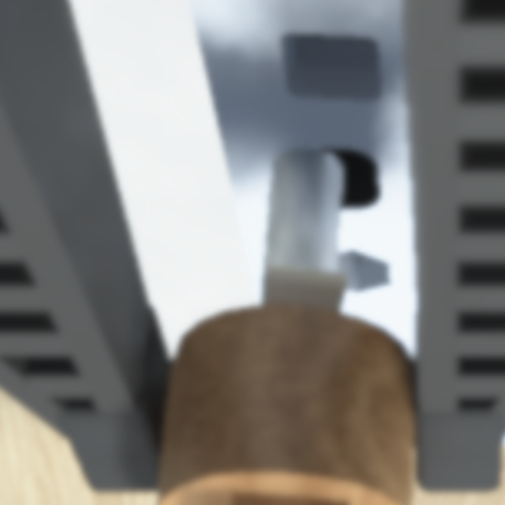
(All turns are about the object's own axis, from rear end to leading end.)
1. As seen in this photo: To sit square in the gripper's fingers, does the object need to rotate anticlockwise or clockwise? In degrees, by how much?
anticlockwise, 11.1 deg
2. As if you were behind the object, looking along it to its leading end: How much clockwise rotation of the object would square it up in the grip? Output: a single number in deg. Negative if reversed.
-11.1
